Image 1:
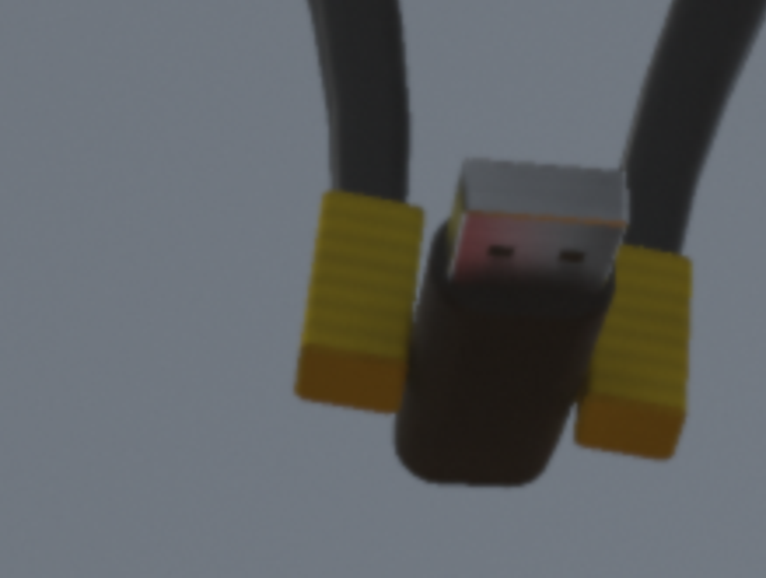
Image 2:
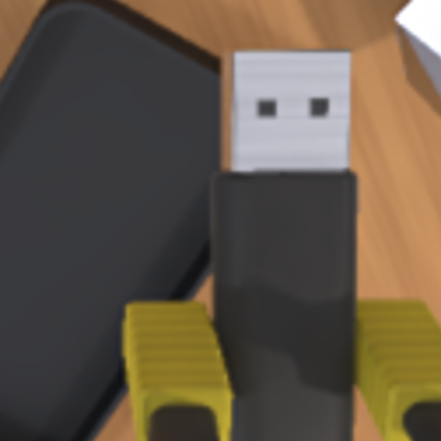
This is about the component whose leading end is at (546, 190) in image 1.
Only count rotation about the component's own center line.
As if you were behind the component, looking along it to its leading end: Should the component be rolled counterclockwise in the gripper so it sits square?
Yes
